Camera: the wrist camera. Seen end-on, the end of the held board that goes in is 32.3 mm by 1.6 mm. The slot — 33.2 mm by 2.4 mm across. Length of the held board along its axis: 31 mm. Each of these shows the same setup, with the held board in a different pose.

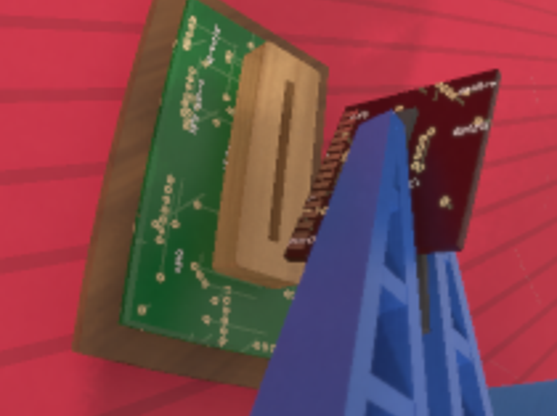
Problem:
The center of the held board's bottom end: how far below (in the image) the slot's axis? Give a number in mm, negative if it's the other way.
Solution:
6.1

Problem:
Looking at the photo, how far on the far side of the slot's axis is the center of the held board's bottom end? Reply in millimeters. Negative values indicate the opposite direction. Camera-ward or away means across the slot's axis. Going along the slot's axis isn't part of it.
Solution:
-3.5

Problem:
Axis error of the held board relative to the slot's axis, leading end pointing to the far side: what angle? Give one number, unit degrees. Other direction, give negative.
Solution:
-0.6

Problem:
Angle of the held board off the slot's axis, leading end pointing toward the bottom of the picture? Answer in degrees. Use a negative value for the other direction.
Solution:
-8.4

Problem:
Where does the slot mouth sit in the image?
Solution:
x=281, y=156

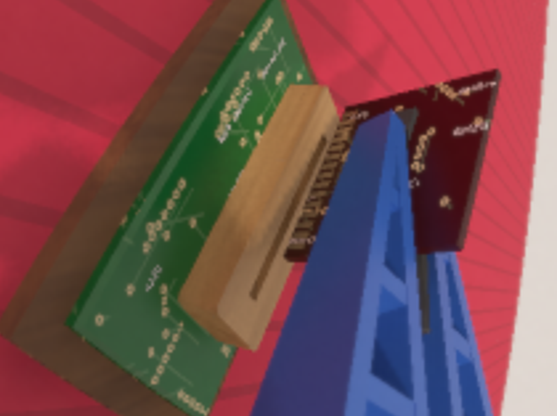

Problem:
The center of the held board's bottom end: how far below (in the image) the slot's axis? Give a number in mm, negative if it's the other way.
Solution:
-6.0

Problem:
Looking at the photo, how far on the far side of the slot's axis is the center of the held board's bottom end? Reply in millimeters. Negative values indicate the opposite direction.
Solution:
4.6

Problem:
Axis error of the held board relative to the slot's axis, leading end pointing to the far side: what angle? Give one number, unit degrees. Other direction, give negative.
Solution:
17.1

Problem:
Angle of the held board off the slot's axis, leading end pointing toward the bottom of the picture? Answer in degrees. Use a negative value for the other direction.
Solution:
11.5

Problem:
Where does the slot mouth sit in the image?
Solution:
x=291, y=211

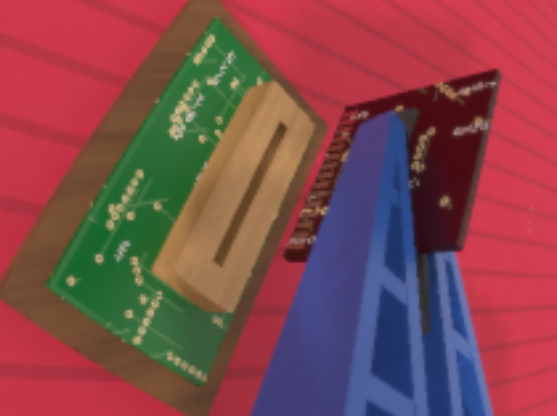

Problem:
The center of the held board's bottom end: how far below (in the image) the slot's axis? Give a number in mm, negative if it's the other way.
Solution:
0.0

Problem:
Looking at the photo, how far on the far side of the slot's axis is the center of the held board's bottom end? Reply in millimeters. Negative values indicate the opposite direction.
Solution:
0.0

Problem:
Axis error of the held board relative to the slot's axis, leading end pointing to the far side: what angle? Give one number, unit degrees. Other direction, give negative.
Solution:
0.0

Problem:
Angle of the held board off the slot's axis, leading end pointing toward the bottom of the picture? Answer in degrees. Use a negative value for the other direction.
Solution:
0.0

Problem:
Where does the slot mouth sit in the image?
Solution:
x=252, y=189

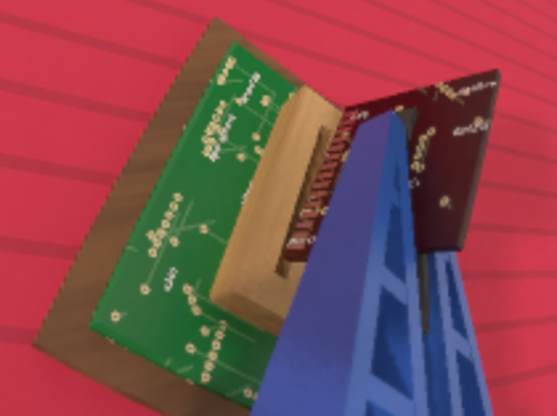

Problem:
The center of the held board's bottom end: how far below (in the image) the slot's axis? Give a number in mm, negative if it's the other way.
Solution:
-1.0

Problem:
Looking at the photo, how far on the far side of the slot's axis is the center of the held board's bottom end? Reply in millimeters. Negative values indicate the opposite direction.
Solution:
2.1

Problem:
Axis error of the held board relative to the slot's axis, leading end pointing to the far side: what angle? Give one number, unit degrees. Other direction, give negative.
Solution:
0.0

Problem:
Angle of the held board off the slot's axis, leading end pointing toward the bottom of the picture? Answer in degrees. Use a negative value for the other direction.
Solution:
-18.5

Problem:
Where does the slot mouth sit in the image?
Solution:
x=305, y=195

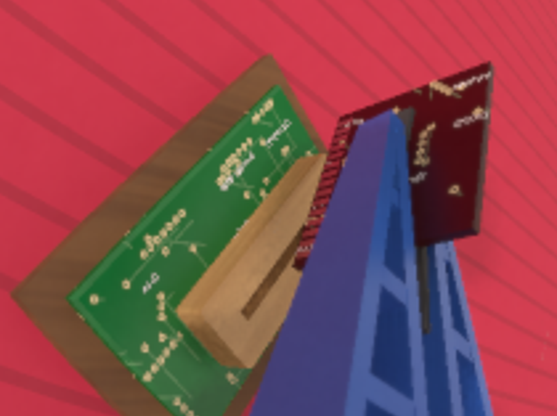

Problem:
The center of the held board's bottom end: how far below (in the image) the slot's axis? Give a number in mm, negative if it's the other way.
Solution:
-10.7

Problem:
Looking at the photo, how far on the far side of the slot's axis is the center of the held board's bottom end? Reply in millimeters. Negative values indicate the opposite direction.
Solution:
-4.3

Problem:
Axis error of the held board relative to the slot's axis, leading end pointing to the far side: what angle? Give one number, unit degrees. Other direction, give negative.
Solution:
-1.3

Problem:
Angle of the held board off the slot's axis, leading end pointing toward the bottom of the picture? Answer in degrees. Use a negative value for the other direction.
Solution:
5.2

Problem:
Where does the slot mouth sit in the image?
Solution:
x=289, y=252

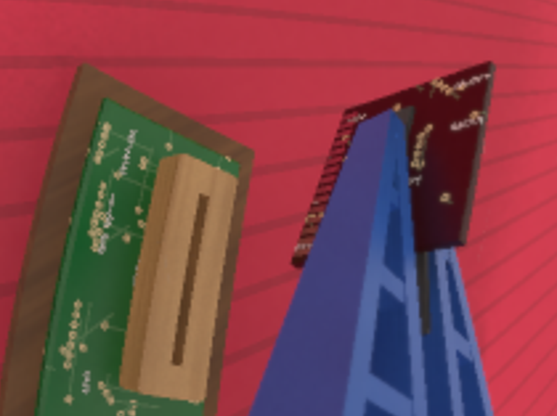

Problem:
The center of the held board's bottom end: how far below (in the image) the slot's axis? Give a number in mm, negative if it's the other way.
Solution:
-14.7

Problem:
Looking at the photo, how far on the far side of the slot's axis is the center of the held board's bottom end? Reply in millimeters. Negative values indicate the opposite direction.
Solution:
10.5

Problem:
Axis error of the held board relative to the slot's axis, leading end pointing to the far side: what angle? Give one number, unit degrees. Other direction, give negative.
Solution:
2.1

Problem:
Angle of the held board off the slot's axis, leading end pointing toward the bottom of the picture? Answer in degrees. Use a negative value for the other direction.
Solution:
3.0

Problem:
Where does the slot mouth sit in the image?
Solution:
x=189, y=278
